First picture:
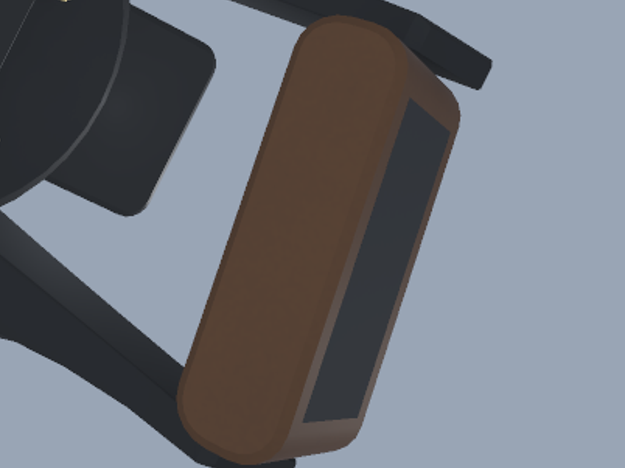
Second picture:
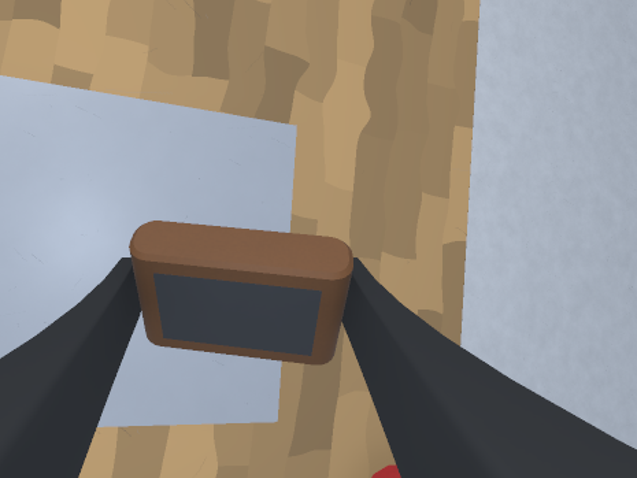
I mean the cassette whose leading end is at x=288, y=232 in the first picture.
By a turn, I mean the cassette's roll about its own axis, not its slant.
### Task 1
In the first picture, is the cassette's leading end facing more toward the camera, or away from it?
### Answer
toward

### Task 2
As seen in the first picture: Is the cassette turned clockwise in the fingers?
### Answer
no

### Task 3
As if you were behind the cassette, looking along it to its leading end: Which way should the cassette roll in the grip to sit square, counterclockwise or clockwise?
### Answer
counterclockwise

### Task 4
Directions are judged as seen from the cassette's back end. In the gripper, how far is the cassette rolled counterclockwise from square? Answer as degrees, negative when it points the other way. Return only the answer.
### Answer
-7.6

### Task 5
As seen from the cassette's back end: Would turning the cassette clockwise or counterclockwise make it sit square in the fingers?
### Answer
counterclockwise
